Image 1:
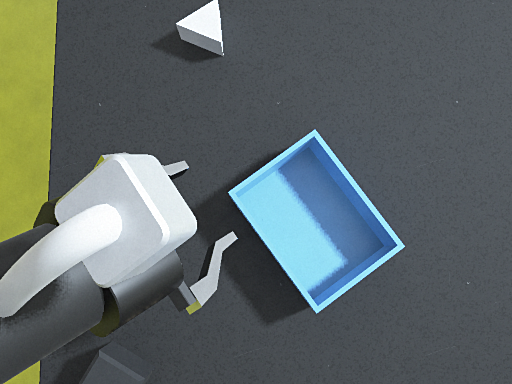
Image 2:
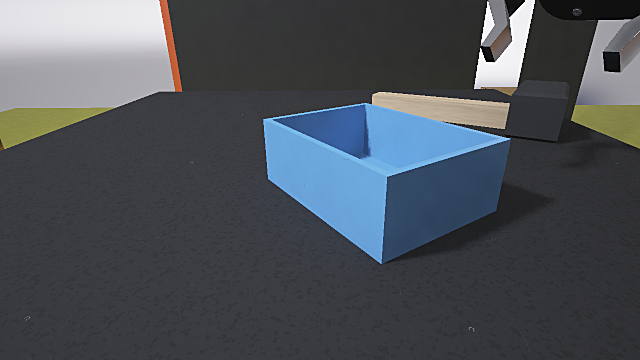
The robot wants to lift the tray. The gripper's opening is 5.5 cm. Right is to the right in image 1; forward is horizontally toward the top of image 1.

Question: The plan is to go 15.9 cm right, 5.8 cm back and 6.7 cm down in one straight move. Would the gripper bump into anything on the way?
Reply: Yes
